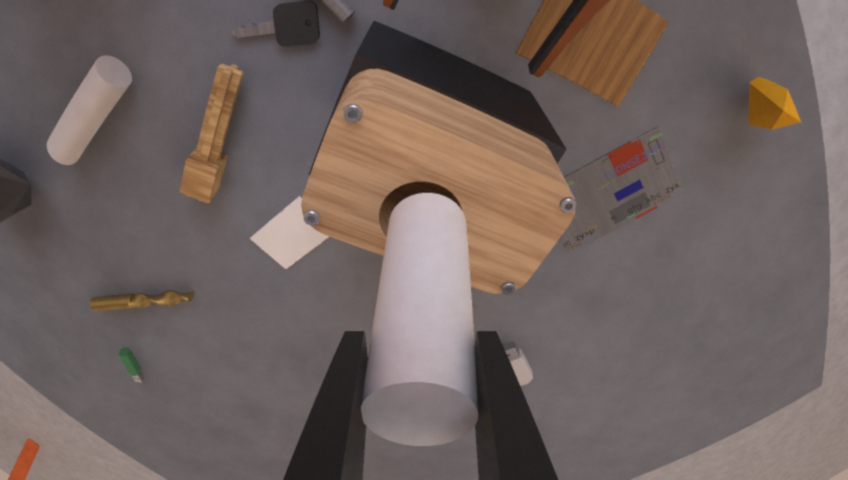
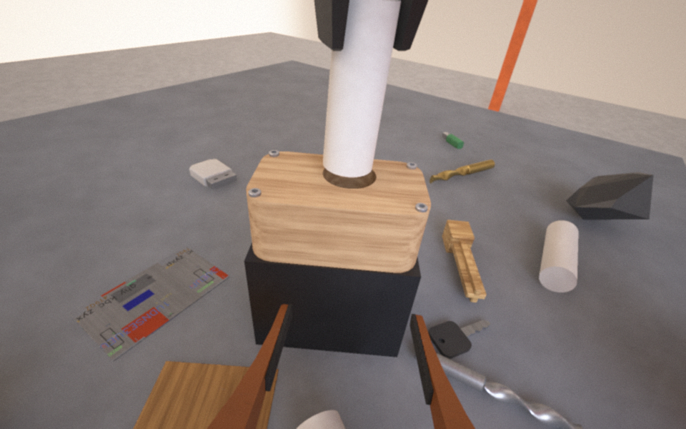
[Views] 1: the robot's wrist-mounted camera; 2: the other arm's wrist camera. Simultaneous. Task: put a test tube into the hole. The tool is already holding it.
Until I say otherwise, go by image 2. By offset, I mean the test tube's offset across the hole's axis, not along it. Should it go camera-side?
No.
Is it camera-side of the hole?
Yes.
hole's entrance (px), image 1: (420, 218)
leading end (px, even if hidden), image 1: (427, 224)
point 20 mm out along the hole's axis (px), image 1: (420, 254)
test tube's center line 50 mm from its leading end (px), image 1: (422, 339)
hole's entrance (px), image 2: (349, 174)
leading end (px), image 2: (347, 166)
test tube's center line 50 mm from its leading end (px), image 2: (360, 60)
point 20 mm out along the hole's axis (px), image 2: (352, 138)
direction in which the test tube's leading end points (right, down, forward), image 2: [-0.10, 0.81, 0.58]
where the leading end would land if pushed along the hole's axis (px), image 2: (346, 176)
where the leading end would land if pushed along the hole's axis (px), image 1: (427, 215)
